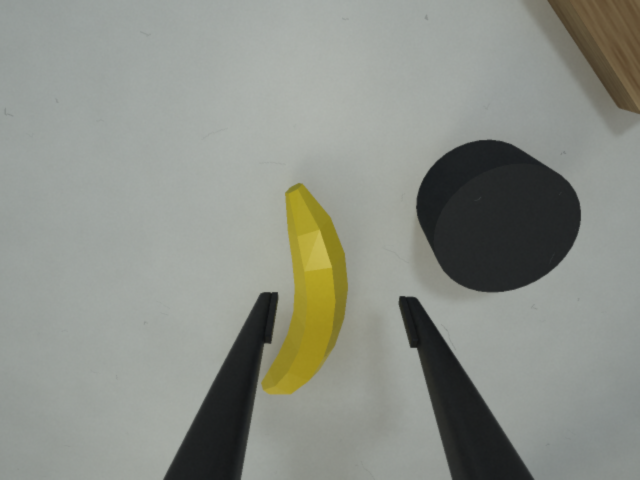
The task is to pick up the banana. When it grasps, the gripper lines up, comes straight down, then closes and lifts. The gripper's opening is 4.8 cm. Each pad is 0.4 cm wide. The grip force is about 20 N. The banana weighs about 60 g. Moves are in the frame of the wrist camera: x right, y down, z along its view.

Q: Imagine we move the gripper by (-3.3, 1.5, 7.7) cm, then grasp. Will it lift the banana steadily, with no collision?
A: No.
